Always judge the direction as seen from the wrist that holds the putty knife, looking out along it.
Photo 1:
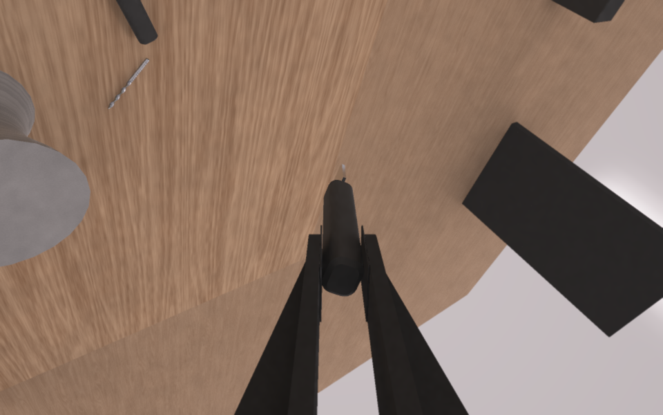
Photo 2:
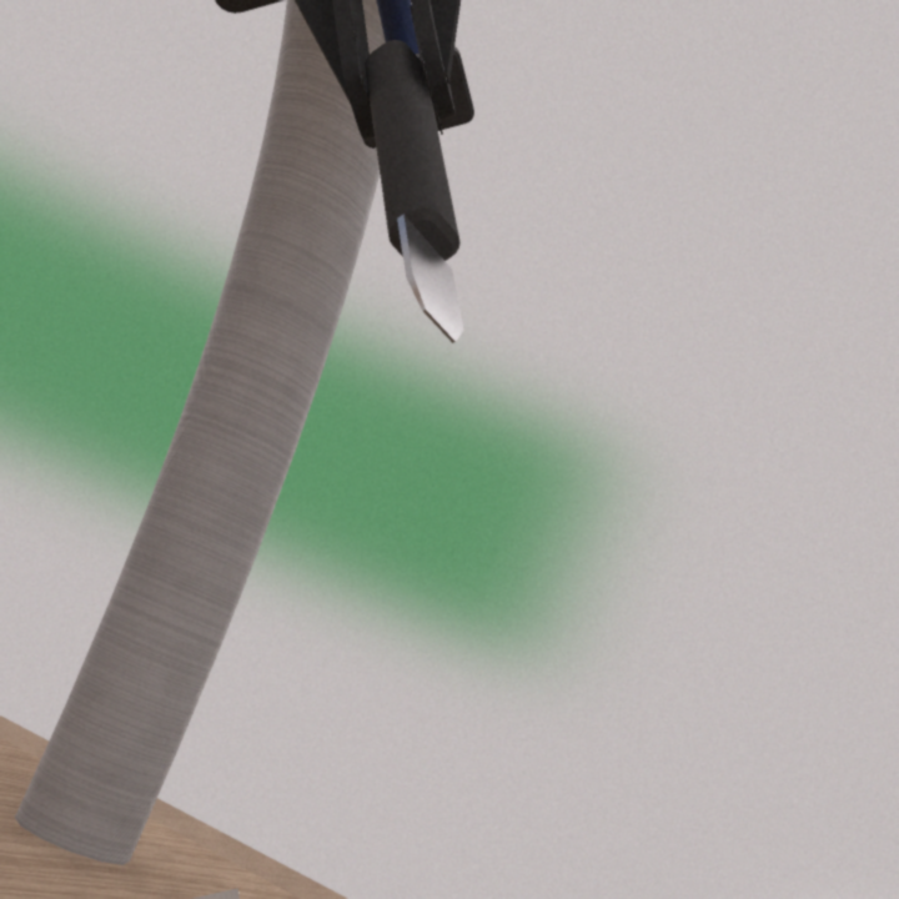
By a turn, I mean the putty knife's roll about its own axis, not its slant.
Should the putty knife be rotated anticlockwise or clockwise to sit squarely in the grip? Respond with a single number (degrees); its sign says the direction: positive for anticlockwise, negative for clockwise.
21
